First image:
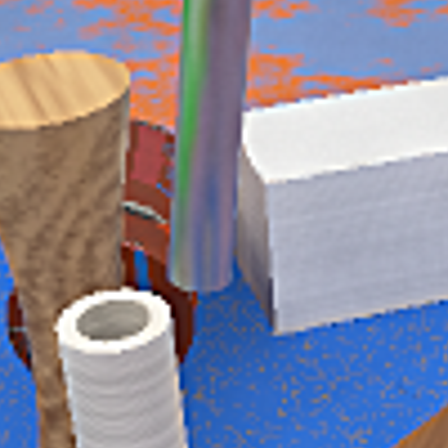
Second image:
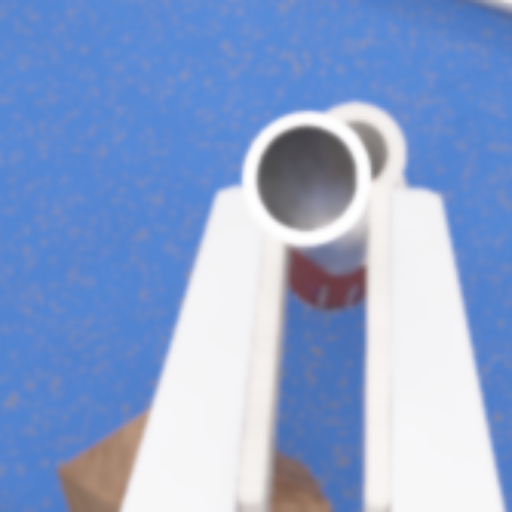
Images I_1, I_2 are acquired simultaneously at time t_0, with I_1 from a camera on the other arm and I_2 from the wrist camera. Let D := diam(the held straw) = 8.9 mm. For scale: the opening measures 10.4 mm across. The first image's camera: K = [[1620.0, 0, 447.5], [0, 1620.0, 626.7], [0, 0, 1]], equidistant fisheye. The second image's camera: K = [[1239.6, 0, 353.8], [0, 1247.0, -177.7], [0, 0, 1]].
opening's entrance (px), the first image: (113, 320)
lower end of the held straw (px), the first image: (199, 276)
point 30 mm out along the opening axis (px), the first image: (86, 118)
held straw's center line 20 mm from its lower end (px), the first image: (208, 144)
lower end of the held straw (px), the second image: (340, 243)
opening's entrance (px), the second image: (356, 152)
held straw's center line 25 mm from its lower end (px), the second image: (335, 235)
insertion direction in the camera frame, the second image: [-0.06, 0.47, 0.88]
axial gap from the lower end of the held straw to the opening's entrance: 0.8 mm
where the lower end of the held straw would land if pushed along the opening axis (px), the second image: (339, 244)
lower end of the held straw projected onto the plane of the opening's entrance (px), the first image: (200, 281)

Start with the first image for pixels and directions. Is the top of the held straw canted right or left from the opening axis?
right

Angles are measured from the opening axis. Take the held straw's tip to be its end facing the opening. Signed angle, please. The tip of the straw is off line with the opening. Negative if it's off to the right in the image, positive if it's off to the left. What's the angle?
8°

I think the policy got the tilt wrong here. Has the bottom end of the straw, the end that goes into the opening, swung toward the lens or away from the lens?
toward

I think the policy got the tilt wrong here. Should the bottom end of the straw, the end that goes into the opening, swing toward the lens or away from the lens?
away

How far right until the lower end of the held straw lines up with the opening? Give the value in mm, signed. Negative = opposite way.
-12.3

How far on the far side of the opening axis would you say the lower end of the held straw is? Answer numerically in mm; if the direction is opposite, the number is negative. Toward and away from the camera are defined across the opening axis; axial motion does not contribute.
6.9

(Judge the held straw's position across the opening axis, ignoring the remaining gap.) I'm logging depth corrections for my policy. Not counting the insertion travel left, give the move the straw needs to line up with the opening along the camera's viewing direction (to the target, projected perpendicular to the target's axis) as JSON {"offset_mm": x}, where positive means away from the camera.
{"offset_mm": -6.9}

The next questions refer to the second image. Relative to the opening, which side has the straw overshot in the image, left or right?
Left

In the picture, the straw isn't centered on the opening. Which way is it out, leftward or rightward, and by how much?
Leftward, 2.5 mm

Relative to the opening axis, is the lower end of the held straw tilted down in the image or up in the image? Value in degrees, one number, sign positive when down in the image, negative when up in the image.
-7

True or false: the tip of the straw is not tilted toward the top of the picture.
False
